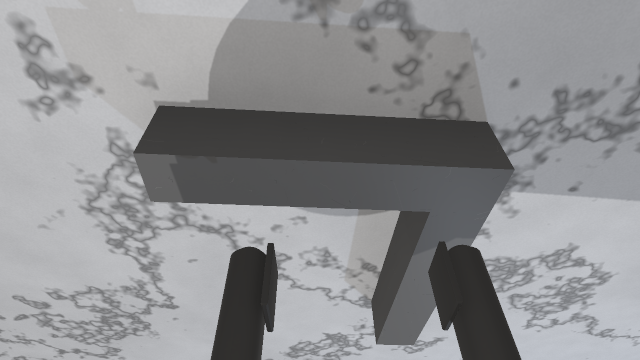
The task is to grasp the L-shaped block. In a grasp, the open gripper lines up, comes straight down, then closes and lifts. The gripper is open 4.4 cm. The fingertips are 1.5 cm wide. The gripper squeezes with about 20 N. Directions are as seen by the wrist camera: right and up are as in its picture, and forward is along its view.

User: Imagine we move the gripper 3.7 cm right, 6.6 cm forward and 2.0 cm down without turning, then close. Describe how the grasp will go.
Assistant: It's held firmly, and lifts cleanly.

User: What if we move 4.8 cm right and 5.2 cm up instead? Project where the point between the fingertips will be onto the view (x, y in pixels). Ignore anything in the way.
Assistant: (526, 71)

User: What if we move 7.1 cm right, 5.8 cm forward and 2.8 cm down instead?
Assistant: (505, 293)
